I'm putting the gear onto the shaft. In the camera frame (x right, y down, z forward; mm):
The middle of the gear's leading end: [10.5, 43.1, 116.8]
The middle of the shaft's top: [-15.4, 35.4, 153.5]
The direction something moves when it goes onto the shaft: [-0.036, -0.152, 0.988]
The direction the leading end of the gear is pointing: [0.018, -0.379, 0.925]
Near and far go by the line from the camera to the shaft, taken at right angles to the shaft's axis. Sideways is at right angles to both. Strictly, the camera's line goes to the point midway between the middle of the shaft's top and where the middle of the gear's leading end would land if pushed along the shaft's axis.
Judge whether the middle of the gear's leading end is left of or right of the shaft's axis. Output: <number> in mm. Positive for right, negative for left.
24.5

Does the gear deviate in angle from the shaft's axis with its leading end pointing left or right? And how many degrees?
right, 4 degrees

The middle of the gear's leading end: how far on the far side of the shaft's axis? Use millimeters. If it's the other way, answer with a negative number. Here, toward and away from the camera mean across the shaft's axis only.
2.9

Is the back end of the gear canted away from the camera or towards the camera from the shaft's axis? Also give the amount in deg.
away, 13 degrees
